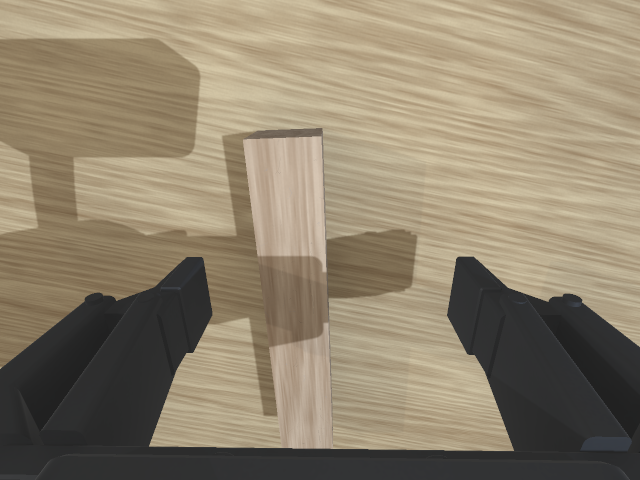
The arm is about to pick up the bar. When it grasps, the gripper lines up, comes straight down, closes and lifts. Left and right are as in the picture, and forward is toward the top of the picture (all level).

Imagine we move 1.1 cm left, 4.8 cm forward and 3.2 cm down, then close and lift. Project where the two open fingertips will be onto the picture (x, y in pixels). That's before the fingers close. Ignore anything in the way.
(190, 146) and (414, 144)

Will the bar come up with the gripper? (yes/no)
yes
